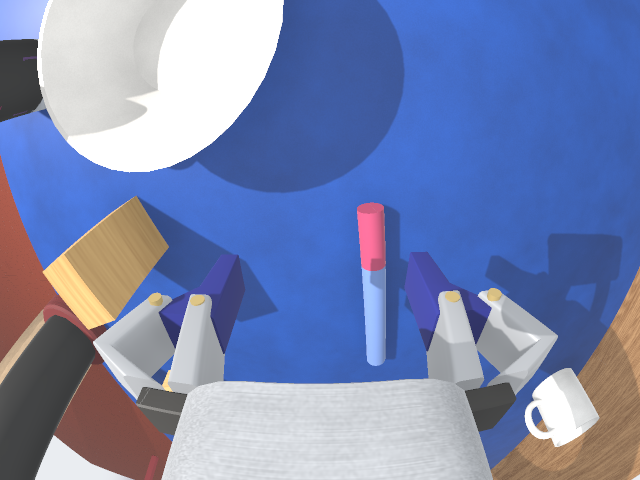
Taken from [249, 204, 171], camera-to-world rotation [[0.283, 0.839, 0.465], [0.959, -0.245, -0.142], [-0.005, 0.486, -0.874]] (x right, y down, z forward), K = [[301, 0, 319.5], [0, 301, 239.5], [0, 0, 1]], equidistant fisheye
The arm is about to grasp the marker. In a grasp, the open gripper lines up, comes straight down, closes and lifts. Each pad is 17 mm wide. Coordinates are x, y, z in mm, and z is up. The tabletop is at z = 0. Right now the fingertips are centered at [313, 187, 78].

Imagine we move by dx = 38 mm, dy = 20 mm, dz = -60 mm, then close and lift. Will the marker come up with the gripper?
No
